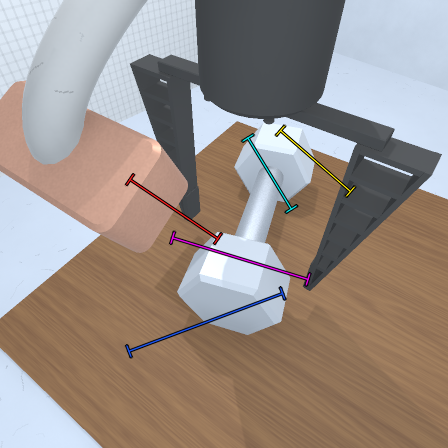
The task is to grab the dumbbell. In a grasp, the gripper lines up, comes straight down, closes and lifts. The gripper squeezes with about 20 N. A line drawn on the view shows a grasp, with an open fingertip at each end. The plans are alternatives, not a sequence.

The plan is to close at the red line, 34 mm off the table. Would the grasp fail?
Yes.

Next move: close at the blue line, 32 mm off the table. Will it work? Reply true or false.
false
